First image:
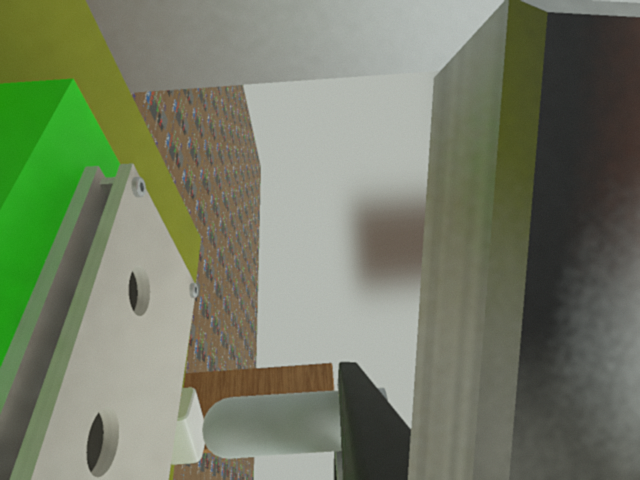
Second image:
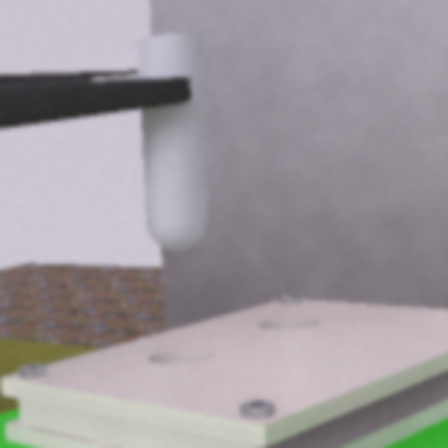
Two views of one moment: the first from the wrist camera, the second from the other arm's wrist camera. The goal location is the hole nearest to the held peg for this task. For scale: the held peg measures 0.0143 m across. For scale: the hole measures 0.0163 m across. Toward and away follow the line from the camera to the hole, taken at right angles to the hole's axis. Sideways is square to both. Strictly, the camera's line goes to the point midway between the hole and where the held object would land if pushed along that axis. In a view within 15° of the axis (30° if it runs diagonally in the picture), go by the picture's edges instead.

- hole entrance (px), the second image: (181, 356)
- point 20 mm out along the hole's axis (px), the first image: (181, 435)
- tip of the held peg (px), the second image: (177, 249)
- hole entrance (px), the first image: (103, 440)
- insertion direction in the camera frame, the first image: [-1.00, 0.07, 0.00]
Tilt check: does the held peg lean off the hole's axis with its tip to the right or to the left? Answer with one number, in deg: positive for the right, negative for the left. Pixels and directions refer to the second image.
0
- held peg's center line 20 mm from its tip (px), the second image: (174, 162)
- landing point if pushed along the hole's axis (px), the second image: (182, 355)
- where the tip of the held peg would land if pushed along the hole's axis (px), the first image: (103, 436)
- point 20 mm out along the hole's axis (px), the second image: (178, 274)
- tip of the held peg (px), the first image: (203, 428)
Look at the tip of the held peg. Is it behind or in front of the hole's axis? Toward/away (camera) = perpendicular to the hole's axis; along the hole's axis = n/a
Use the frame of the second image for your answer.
behind
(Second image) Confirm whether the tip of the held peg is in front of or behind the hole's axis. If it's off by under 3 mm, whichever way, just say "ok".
ok
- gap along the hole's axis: 26 mm
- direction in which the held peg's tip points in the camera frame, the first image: [-1.00, 0.06, 0.00]
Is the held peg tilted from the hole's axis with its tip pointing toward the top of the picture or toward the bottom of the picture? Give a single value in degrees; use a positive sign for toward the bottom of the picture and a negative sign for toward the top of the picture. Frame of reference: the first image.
0
